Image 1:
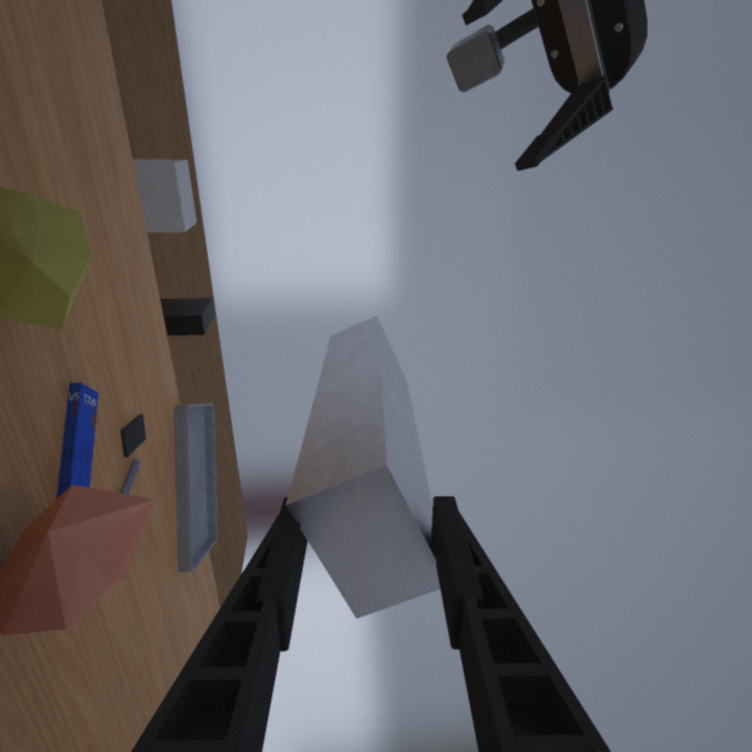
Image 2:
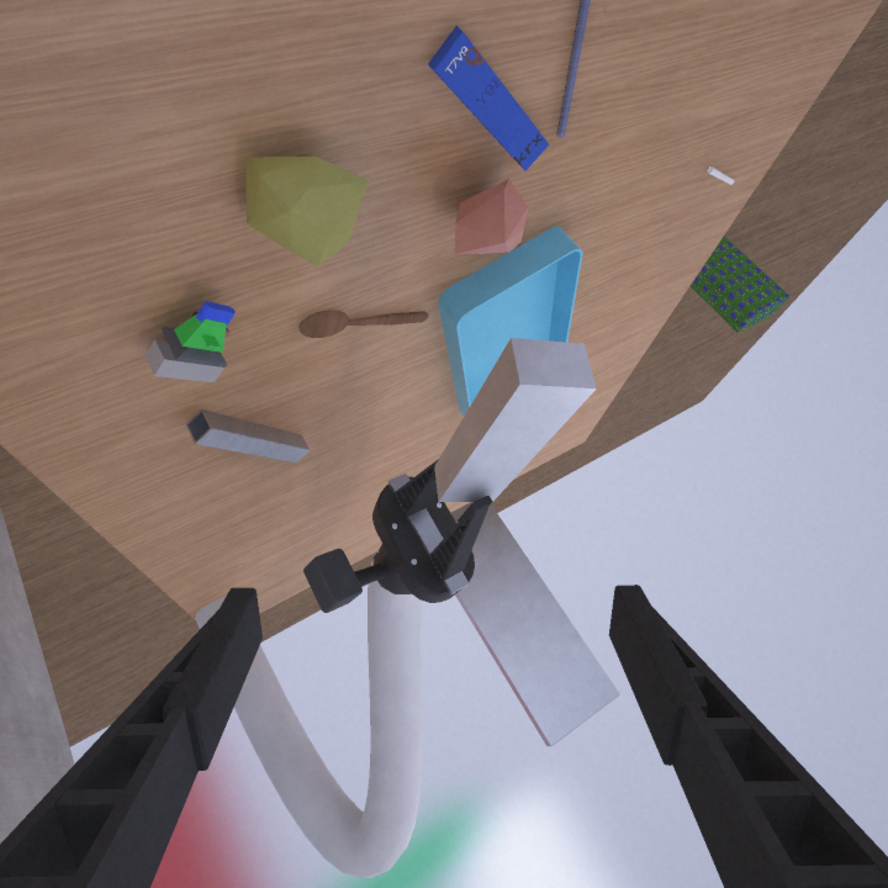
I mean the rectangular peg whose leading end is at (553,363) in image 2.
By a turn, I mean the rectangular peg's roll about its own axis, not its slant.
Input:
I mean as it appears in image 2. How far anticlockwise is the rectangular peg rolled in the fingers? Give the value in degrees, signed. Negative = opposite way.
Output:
-24
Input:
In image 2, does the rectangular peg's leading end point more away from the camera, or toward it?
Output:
toward
